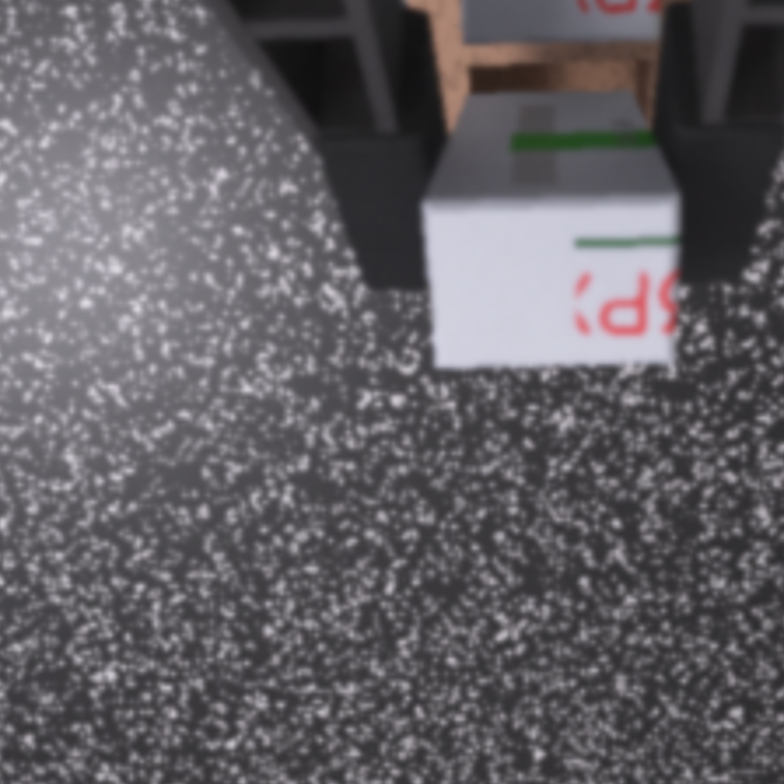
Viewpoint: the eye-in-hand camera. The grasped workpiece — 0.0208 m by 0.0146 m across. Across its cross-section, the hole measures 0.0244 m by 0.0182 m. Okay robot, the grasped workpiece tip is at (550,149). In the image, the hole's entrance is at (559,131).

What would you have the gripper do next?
Move the grasped workpiece 0.13 cm to the right. Then slide it straight in.
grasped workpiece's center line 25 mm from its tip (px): (551,196)
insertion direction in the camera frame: [0.00, -0.45, 0.89]
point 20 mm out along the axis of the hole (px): (561,162)
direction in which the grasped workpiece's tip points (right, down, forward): [0.00, -0.45, 0.89]

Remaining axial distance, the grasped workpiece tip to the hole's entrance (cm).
Hard to tell from nearly end-on: probably 0.10 to 1.70 cm. A look from the side would settle it.
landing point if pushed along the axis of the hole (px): (549,134)
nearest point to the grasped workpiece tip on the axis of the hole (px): (560,146)
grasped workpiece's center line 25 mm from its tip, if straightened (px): (551,196)
